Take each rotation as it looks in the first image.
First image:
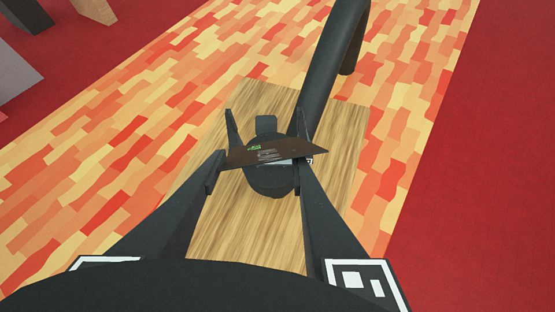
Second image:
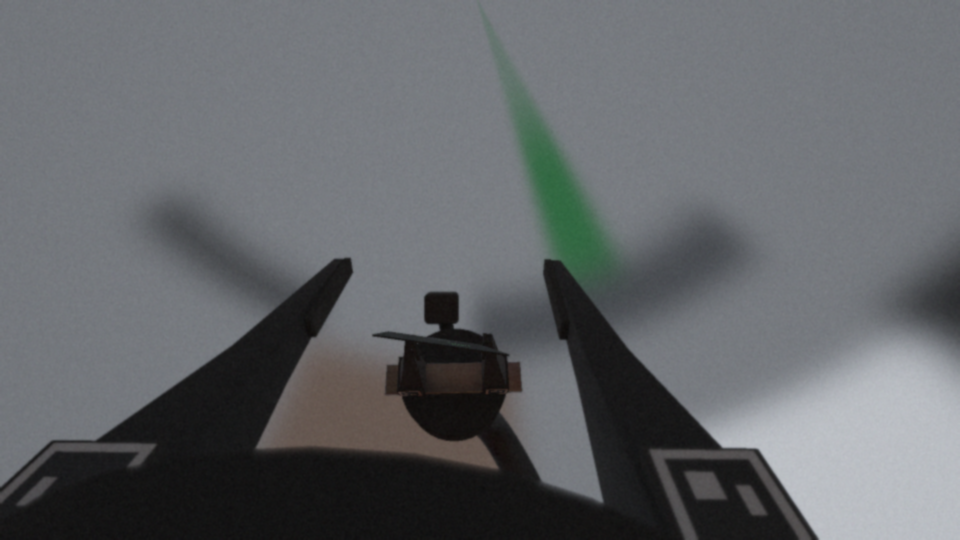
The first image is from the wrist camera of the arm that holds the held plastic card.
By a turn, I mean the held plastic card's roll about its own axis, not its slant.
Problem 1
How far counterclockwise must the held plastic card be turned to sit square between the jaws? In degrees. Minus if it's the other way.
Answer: -9.6
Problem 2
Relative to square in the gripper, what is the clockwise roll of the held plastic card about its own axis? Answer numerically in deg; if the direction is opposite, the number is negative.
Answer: -9.6
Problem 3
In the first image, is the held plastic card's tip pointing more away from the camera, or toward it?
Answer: away
